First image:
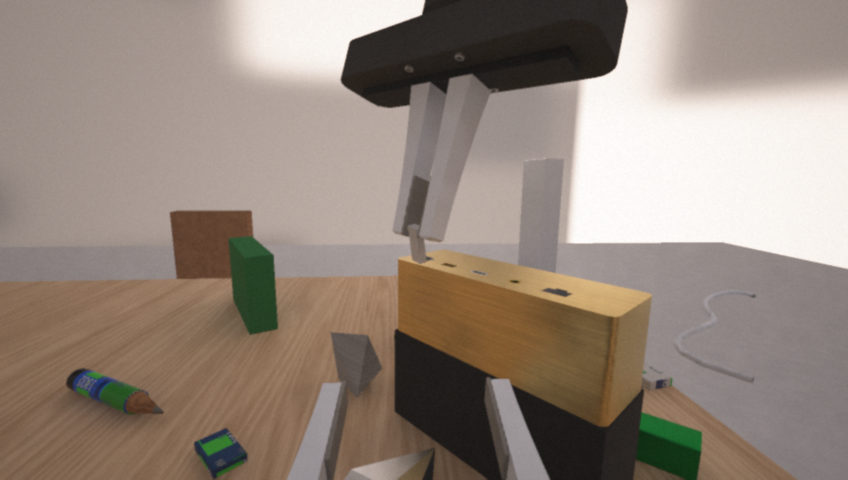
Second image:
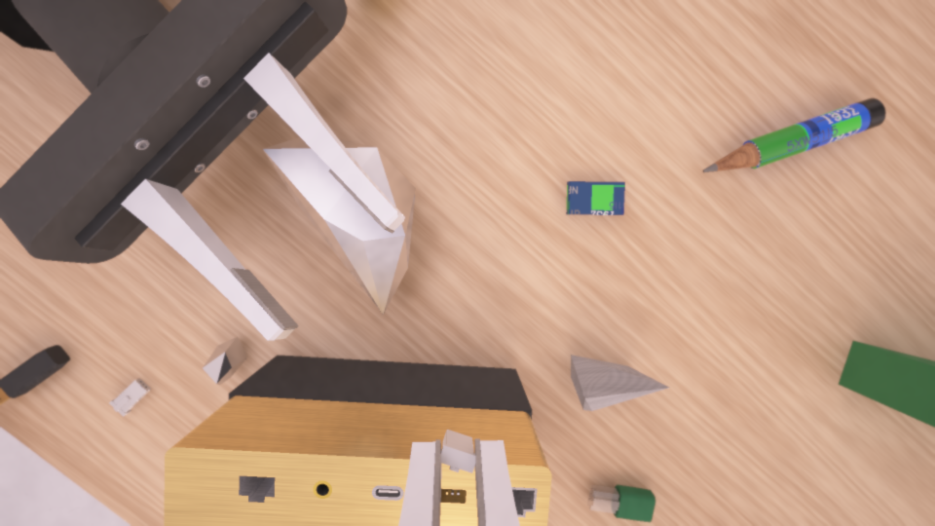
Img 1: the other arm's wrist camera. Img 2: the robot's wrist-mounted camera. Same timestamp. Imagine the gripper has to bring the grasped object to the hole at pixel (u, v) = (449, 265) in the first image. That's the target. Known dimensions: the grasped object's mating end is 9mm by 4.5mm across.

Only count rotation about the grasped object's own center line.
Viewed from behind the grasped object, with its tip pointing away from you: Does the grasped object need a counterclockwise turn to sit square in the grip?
yes
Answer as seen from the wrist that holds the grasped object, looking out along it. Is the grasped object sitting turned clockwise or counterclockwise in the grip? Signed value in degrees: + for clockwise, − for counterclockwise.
+19
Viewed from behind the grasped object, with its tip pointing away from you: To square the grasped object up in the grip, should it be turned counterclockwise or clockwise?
counterclockwise
